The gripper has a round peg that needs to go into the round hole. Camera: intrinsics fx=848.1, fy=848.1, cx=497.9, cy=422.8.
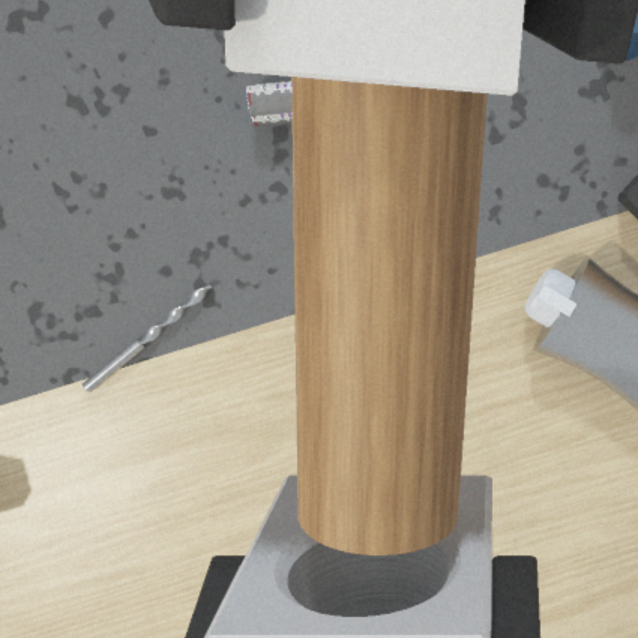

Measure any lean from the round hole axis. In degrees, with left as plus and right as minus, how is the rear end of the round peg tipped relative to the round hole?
-5°
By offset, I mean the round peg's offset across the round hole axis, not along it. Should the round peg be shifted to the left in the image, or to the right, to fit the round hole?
It should be shifted to the left.
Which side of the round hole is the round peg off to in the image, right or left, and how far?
Right, 2 mm
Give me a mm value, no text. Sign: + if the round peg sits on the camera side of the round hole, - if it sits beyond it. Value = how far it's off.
-1
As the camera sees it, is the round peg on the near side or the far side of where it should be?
the far side
